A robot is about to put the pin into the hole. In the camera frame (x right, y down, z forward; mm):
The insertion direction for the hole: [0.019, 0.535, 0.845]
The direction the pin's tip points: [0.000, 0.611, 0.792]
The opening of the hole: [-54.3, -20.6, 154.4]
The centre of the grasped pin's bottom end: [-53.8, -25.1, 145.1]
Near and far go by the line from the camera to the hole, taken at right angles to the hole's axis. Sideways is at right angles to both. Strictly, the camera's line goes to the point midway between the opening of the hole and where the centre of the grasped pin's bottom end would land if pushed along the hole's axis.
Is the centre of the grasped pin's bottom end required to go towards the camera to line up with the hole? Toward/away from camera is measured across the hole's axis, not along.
No
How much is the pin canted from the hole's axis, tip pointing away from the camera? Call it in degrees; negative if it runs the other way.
-4
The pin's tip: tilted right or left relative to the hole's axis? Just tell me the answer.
Left
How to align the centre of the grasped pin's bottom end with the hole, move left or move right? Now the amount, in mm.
0.0 mm
